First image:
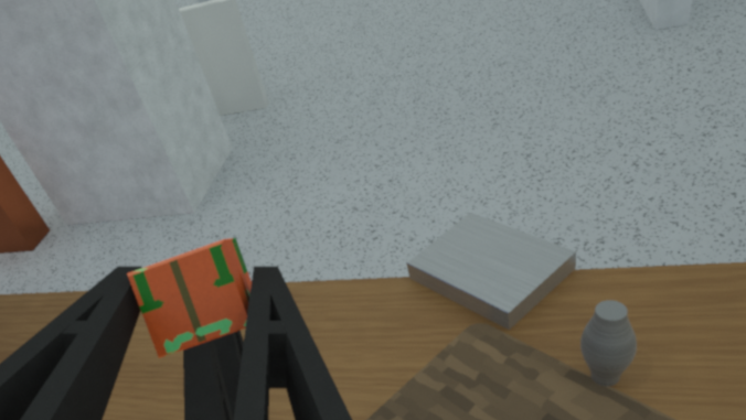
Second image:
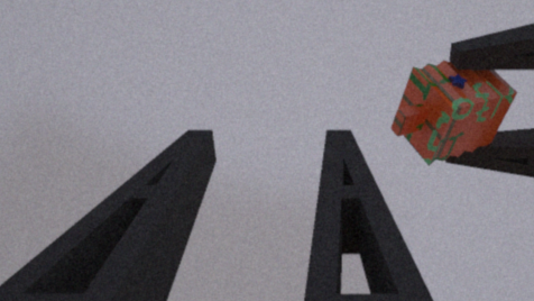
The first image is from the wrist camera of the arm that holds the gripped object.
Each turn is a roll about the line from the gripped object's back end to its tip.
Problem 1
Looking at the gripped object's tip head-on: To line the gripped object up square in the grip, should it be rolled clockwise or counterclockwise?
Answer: counterclockwise
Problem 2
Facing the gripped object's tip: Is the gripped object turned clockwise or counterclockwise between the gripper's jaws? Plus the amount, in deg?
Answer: 19° clockwise
